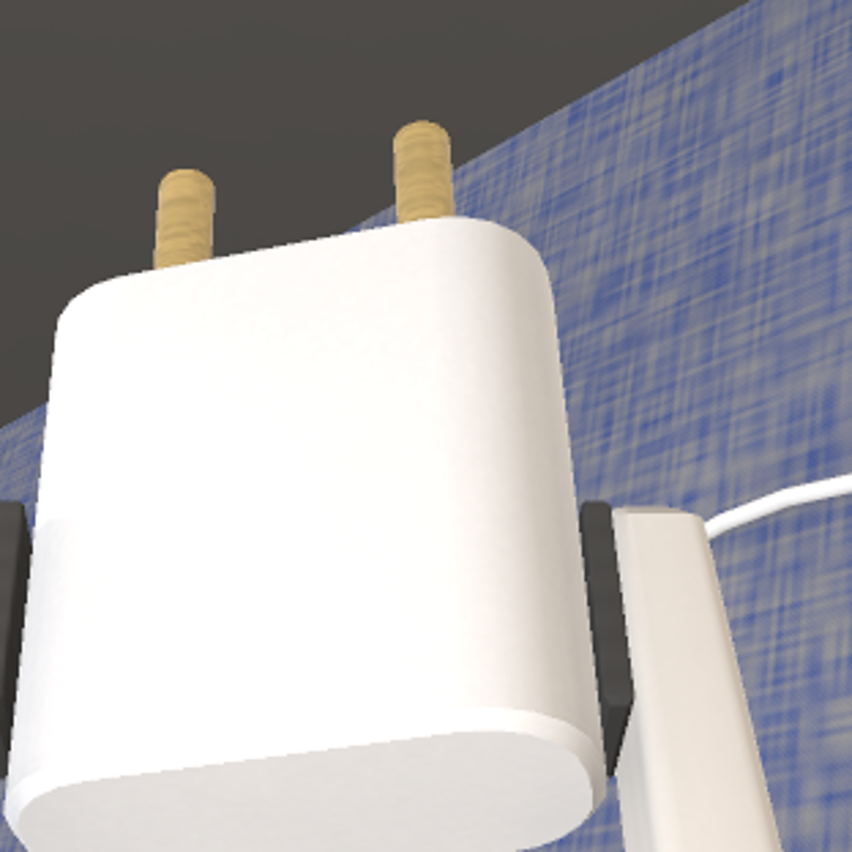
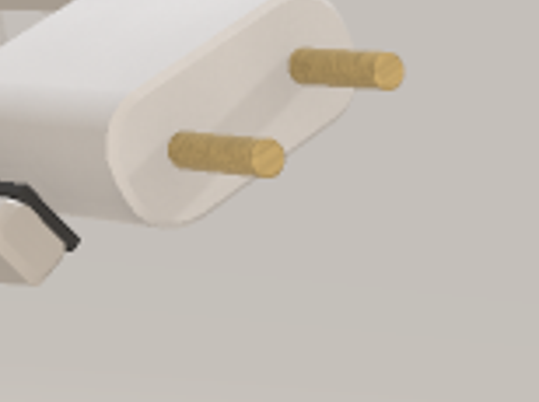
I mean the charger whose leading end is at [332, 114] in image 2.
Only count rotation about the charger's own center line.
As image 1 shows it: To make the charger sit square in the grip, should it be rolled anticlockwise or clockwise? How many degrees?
Clockwise, 15°
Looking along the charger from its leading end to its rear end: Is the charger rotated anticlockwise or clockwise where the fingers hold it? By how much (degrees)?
Clockwise, 15°
